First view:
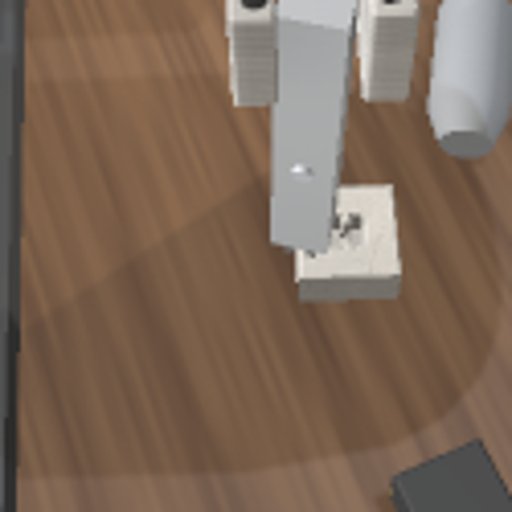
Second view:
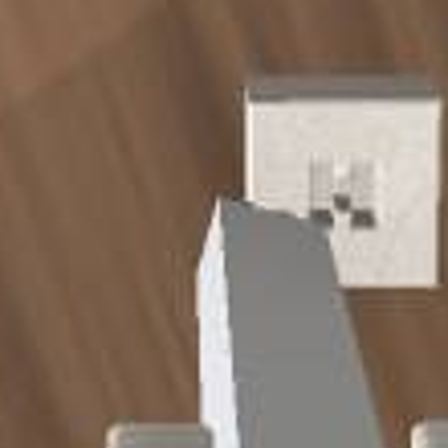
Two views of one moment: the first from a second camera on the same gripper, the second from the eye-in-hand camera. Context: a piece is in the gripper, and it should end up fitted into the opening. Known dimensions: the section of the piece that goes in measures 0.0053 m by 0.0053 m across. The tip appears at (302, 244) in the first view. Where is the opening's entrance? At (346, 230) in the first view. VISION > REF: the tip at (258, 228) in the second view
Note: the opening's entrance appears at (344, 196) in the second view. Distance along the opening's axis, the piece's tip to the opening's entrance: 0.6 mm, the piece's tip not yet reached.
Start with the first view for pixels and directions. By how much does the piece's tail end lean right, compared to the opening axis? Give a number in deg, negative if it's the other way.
+1
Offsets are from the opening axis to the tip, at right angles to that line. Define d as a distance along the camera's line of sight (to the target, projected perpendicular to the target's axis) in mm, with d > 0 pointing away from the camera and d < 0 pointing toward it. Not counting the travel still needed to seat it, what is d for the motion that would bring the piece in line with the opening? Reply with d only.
4
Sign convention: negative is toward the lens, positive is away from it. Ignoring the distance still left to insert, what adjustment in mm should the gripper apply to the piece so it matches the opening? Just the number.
4
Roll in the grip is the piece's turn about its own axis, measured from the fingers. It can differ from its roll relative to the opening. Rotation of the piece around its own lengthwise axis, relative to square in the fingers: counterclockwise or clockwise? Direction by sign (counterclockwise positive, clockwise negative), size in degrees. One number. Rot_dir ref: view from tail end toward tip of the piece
-15
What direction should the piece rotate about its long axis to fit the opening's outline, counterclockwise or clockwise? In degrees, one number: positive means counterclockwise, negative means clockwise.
+15
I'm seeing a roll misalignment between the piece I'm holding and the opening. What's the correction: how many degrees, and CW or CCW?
15° CCW
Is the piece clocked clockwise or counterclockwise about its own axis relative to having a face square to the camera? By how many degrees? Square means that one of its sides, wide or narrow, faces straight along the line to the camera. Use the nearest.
Can't tell exactly from this view: probably between 37° clockwise and 2° clockwise. I'd look again from closer, or from another side.
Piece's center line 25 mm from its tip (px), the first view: (306, 173)
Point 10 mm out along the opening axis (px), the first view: (349, 203)
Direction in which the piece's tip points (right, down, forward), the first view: [0.05, 0.51, 0.86]
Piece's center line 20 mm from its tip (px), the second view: (269, 310)
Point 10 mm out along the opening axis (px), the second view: (353, 232)
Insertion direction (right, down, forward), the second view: [-0.01, -0.23, 0.97]
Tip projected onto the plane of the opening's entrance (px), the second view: (257, 226)
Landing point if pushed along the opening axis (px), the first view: (302, 245)
